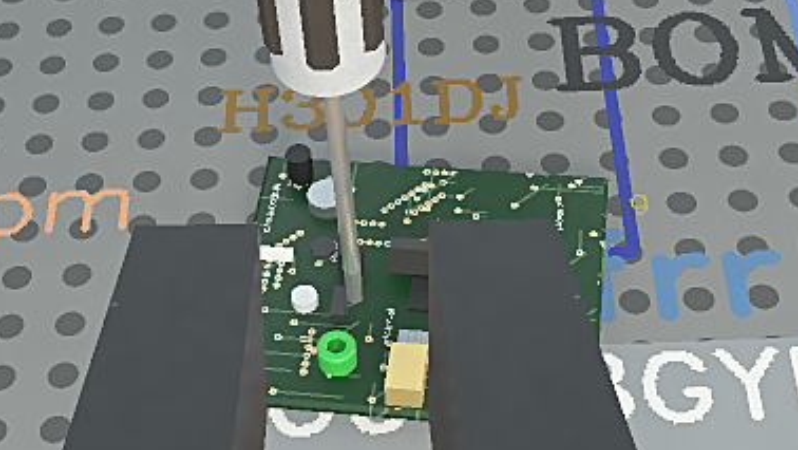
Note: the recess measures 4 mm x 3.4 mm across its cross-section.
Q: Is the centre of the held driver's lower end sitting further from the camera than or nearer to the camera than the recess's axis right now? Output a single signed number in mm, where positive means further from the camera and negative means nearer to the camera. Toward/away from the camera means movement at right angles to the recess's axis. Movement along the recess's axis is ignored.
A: 10.7
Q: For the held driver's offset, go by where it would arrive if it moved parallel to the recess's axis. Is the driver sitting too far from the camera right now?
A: Yes
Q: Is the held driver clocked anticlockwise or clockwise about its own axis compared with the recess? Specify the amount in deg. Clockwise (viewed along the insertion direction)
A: Unclear from this view: somewhere between 7° clockwise and 27° anticlockwise. I'd look again from closer, or from another side.
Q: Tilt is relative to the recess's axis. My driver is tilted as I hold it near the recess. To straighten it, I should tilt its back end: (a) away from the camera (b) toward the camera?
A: a
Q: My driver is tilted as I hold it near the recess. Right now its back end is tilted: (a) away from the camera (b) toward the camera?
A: b
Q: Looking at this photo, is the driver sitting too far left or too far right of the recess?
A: It's sitting too far right.
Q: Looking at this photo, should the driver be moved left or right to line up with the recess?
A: It should be moved left.
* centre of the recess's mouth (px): [336, 345]
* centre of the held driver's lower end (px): [355, 297]
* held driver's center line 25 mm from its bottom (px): [346, 218]
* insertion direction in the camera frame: [0.07, 0.63, 0.77]
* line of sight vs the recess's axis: 36°
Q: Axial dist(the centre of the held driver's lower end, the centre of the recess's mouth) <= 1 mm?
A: yes
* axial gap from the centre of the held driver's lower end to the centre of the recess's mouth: 0.2 mm
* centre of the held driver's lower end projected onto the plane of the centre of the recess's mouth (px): [355, 298]
